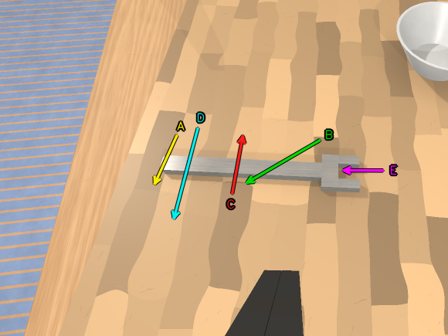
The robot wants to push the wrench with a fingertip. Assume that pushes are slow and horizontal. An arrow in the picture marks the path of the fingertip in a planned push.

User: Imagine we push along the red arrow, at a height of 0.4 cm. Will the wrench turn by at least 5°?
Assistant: Yes
